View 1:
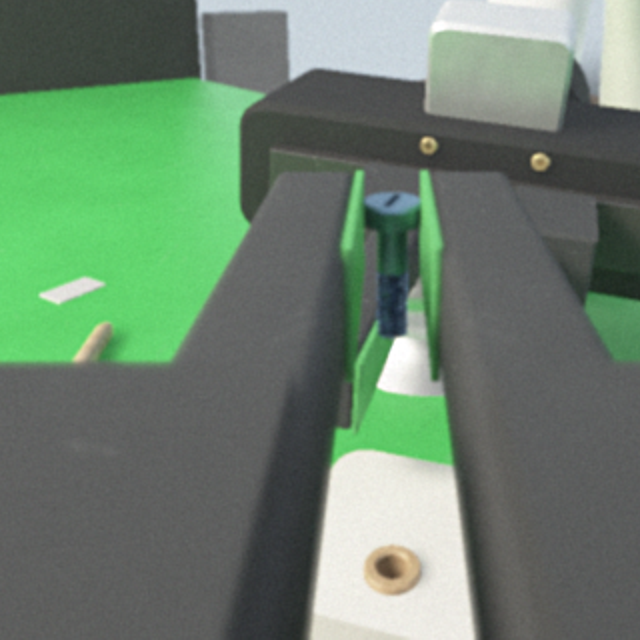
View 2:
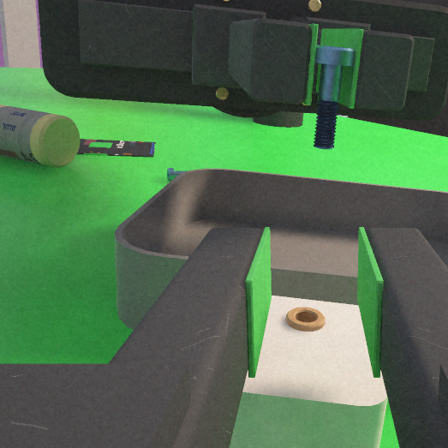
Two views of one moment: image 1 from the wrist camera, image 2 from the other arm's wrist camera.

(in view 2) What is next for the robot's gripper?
It's lined up and straight, so slide it straight in.
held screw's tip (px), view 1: (392, 332)
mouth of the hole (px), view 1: (392, 564)
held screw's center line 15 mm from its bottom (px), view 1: (392, 244)
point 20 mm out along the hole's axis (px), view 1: (392, 464)
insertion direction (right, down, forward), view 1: [0.00, 0.97, 0.24]
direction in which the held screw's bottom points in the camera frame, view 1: [0.00, 0.97, 0.24]
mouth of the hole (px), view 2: (305, 315)
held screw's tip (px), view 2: (323, 147)
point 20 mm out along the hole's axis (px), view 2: (313, 244)
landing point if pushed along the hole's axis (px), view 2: (305, 315)
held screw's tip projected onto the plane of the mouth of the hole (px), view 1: (392, 564)
